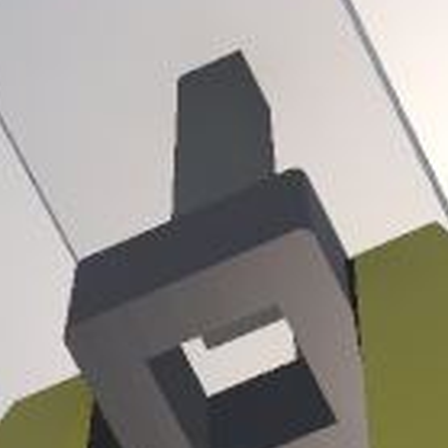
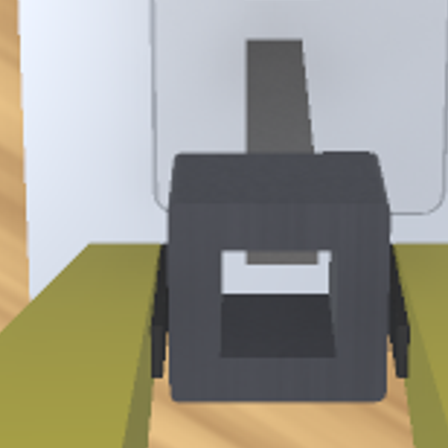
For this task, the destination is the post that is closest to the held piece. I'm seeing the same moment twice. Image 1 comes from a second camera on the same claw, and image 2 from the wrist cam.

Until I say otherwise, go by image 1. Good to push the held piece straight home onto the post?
Yes. It's lined up and straight, so guide it straight on.

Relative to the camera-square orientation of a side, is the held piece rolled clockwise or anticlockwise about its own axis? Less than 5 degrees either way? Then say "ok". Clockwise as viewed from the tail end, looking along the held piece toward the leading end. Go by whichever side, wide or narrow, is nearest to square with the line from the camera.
anticlockwise
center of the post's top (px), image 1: (229, 296)
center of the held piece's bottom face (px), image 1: (239, 316)
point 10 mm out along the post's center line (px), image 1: (231, 354)
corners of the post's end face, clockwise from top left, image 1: (168, 276), (251, 240), (290, 315), (207, 351)
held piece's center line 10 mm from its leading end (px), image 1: (241, 378)
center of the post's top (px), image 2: (281, 230)
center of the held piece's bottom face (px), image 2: (275, 244)
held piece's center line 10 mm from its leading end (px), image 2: (278, 294)
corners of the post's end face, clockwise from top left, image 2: (245, 197), (319, 197), (318, 264), (245, 264)
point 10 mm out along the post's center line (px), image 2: (284, 277)
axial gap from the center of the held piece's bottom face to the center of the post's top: 3.7 mm
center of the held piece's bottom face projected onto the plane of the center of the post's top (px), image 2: (275, 228)
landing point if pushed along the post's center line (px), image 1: (238, 296)

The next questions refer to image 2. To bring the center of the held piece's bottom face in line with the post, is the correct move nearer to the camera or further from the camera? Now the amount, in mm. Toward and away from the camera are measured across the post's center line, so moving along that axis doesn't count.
0.4 mm further
